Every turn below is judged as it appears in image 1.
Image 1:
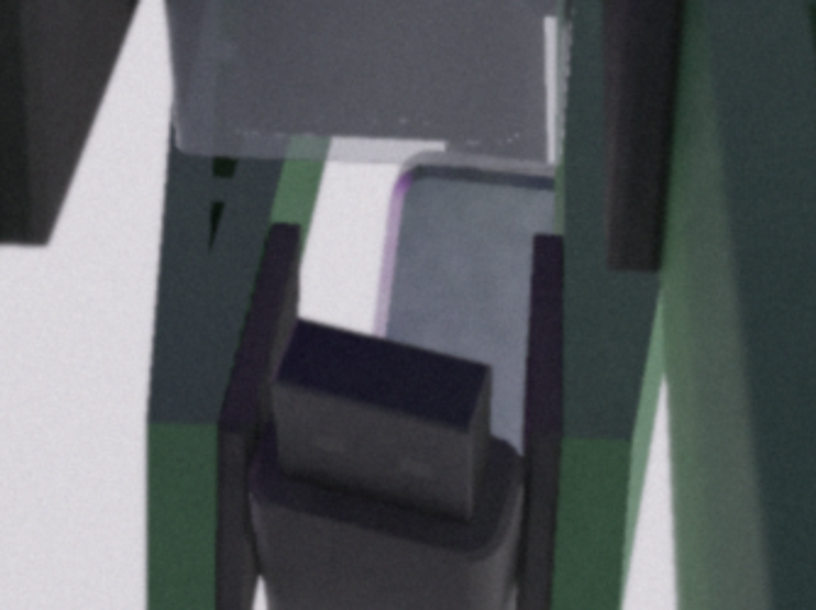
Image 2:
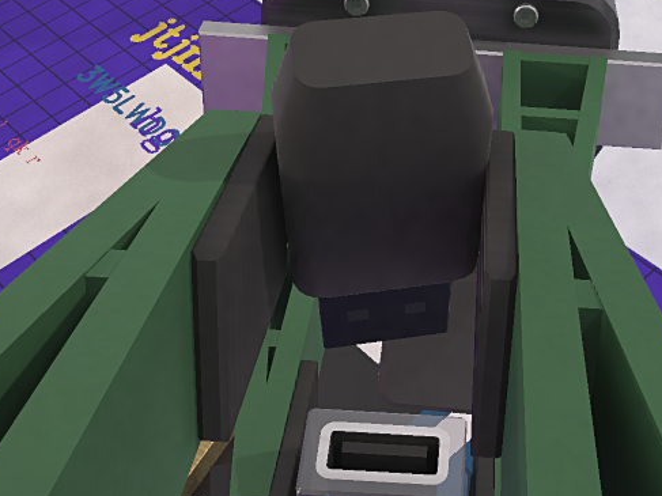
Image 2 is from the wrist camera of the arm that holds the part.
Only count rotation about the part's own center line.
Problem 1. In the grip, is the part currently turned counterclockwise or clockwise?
Clockwise

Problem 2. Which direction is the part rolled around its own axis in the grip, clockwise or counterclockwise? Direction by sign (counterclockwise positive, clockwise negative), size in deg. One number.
-13
